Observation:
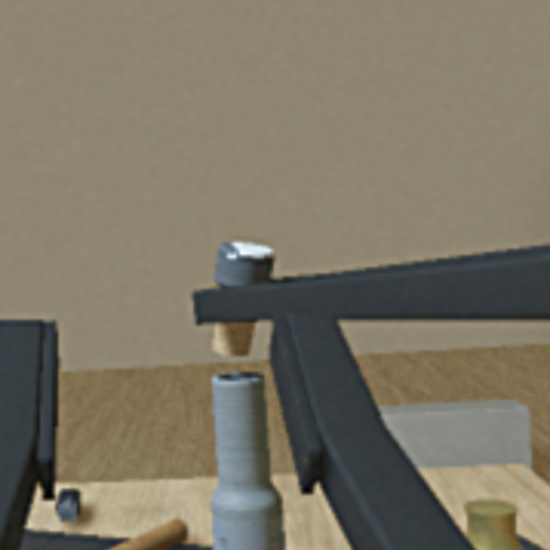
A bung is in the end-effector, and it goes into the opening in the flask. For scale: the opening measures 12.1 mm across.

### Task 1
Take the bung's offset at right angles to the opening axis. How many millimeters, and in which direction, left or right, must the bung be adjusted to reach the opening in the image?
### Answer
2 mm, right
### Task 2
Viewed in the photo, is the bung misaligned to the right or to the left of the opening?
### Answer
Left
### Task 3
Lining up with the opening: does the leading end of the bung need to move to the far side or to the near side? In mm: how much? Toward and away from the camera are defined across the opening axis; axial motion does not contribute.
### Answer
Can't tell exactly from this view: probably between 11 mm to the near side and 9 mm to the far side. I'd look again from closer, or from another side.
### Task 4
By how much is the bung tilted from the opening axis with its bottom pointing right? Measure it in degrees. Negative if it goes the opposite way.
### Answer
-12
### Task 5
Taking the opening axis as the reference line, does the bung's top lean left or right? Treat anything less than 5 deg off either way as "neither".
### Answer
right
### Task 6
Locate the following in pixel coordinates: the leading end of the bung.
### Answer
[231, 351]
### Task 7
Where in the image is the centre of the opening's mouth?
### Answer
[238, 376]
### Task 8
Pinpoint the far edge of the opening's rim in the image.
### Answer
[237, 372]
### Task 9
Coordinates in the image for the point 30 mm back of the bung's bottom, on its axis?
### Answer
[247, 249]
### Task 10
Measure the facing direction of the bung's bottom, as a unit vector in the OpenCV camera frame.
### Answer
[-0.12, 0.97, 0.21]
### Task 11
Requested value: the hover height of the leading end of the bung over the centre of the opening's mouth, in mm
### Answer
7 mm
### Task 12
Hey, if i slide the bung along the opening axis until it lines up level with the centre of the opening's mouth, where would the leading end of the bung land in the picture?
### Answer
[232, 375]
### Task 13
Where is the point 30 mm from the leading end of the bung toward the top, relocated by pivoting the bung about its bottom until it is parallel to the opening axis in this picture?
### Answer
[224, 247]
